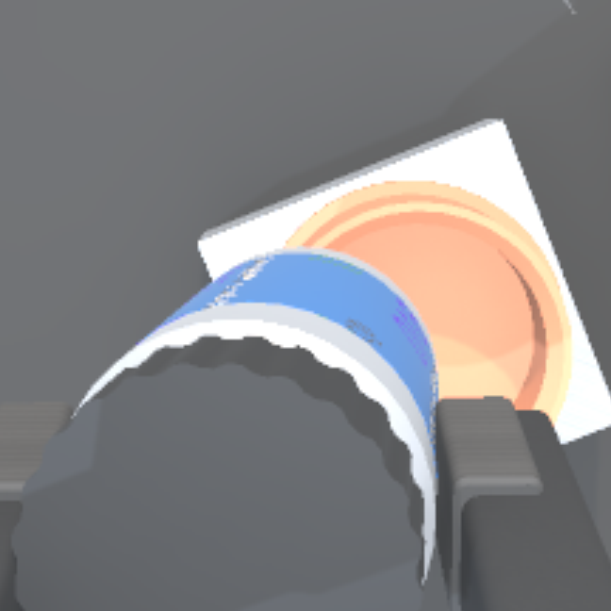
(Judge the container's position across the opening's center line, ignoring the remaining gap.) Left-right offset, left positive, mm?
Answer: 16 mm
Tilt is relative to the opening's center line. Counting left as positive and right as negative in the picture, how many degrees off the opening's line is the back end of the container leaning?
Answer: 6°
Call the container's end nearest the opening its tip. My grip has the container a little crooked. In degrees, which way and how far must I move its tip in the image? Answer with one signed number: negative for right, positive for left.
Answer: 6°
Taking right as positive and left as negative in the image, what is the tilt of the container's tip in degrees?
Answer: 6°
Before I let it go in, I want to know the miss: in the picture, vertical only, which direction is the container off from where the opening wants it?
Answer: Down
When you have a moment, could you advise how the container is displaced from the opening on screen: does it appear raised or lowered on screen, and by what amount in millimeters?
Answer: Lowered, 1 mm
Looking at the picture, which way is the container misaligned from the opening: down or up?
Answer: Down
